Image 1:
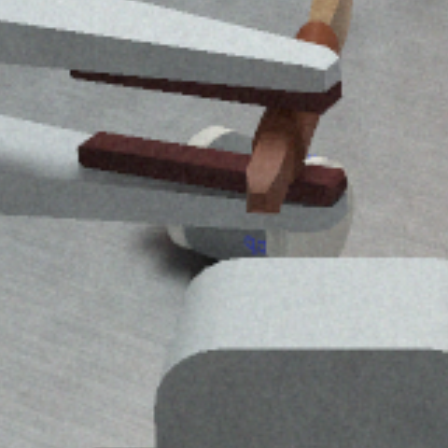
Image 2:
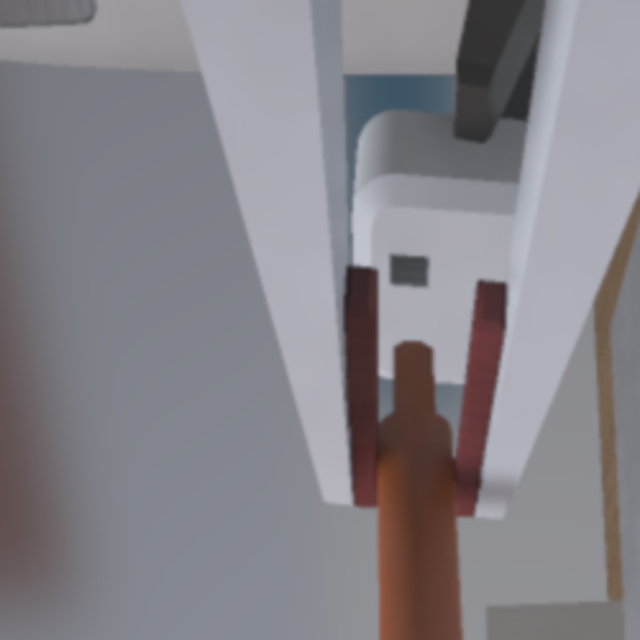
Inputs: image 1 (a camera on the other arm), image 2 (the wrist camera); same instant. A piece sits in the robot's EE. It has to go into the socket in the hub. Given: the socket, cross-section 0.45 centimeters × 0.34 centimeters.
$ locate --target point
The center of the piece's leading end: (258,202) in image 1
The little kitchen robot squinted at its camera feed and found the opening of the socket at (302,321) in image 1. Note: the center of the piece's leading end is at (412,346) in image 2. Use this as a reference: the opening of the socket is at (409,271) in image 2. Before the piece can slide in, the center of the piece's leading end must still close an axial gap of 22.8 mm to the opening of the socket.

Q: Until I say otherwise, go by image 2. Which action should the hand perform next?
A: Swing the piece's back end 2° left and 3° towards the camera, pivoting on its tip. Shift the piece 0.5 mm left and 5.6 mm away from the camera. Then push it straight in.
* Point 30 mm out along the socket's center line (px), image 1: (328,162)
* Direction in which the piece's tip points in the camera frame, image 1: [-0.05, 0.27, -0.96]
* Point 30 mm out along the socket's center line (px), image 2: (404,443)
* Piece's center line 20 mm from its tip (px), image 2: (416,491)
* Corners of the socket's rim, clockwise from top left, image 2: (389,254), (429,257), (428,287), (389,285)
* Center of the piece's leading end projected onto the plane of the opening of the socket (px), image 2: (415,219)
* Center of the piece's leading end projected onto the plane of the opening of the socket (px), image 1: (229,329)

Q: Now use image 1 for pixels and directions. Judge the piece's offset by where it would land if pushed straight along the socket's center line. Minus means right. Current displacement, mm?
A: 5.4 mm

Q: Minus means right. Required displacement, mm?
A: -5.4 mm
